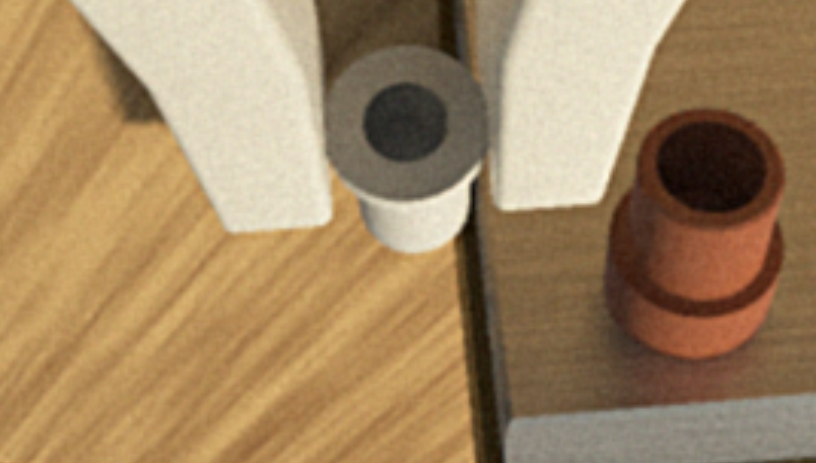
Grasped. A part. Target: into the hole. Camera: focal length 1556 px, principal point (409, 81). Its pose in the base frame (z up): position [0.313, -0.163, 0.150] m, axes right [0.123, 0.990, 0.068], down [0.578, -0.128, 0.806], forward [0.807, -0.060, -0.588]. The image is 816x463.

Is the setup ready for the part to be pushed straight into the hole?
No. Swing the part's tail end 12° farther from the camera, pivoting on its tip. Move the part 29.2 mm right and 11.3 mm farther from the camera. Then slide it straight in.
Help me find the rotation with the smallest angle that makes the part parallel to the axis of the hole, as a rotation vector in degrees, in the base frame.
[-1, -12, 0]
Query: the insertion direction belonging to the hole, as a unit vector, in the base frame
[1.00, -0.08, 0.00]
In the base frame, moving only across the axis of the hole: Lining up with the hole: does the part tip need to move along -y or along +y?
+y
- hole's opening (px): (711, 166)
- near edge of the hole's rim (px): (710, 213)
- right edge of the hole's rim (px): (767, 170)
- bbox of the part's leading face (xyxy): [358, 148, 468, 252]
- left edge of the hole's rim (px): (655, 162)
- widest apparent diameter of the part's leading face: 110 px
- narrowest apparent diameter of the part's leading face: 103 px
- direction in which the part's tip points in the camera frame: [0.04, 0.40, 0.92]
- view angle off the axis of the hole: 34°
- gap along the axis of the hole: 7.4 mm
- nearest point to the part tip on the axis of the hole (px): (719, 126)
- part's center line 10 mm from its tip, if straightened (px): (409, 142)
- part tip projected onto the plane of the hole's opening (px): (416, 238)
